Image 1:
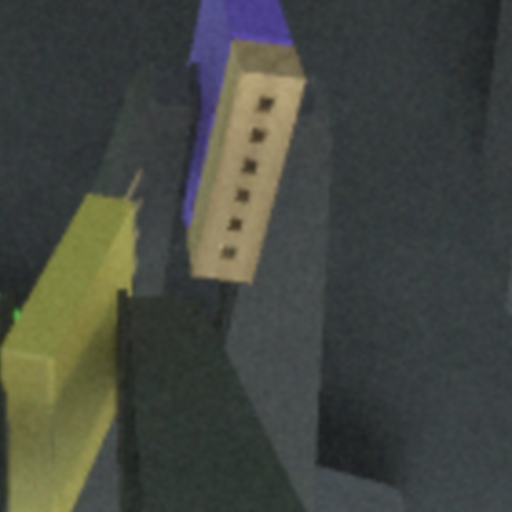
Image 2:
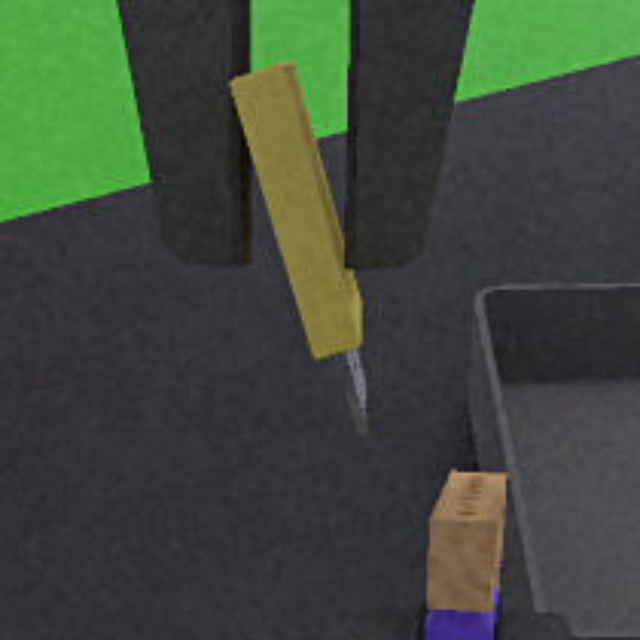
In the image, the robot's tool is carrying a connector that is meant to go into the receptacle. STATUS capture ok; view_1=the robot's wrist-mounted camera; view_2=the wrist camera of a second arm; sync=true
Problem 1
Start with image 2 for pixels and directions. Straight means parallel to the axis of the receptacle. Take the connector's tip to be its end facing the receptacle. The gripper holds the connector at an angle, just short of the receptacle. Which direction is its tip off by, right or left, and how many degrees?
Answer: Right, 17 degrees
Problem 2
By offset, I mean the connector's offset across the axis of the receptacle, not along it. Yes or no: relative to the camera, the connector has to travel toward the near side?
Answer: No
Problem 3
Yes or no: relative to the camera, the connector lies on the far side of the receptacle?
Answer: No
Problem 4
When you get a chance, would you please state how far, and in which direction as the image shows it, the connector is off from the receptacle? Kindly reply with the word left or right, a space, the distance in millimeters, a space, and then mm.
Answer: left 11.9 mm
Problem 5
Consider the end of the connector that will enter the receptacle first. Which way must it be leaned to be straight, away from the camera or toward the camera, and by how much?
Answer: Toward the camera, 8°
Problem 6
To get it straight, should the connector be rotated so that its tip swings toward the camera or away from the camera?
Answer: Toward the camera
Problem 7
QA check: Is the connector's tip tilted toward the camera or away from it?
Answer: The tip is tilted 8° away from the camera.
